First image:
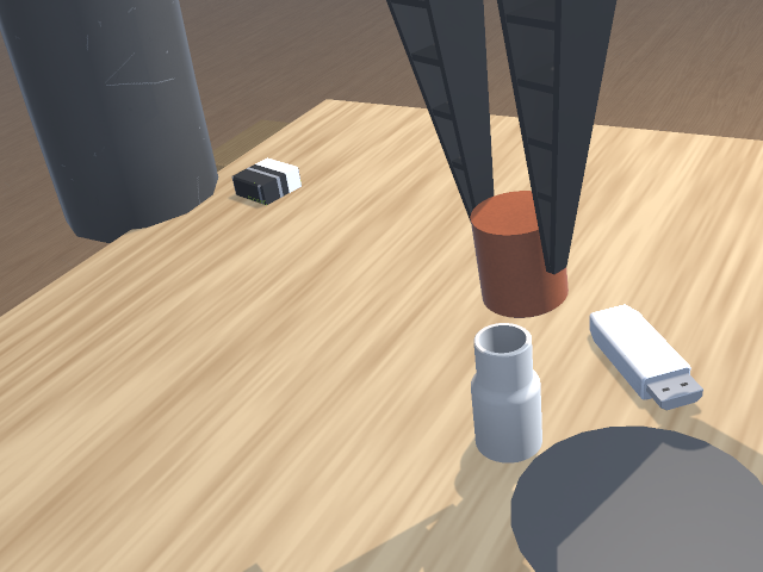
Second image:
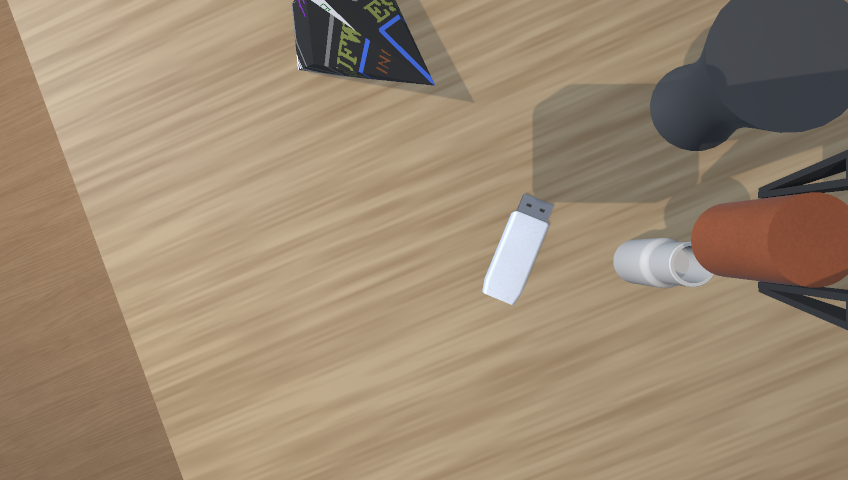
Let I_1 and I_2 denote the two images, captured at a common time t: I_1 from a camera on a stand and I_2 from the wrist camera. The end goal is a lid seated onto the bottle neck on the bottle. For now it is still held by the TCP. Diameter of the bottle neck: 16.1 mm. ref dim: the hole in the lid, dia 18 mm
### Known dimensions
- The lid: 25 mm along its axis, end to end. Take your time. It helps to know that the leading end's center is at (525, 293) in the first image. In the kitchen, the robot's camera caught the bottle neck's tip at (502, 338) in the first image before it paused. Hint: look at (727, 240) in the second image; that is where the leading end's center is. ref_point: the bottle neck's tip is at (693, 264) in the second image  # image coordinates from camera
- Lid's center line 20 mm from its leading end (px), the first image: (517, 228)
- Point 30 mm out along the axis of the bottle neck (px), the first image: (496, 246)
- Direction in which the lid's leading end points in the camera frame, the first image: [0.18, 0.83, 0.53]
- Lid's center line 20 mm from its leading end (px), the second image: (795, 240)
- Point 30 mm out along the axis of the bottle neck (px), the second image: (770, 268)
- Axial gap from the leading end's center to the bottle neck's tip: 17.7 mm
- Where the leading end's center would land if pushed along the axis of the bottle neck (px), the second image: (687, 241)
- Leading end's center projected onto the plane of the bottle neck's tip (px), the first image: (527, 347)

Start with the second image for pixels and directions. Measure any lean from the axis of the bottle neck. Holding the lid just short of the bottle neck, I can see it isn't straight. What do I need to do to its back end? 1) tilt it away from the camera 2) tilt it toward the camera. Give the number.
2

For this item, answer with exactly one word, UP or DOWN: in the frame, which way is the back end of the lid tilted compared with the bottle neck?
DOWN

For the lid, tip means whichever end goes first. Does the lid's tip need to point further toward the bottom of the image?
Yes

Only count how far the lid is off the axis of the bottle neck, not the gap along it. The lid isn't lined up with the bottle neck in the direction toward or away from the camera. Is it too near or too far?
Too near

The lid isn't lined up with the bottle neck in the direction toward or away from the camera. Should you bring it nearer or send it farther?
Farther

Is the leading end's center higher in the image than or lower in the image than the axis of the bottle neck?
Higher

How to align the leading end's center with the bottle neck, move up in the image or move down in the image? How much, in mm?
Down, 8.0 mm

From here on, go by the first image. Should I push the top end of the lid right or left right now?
Right
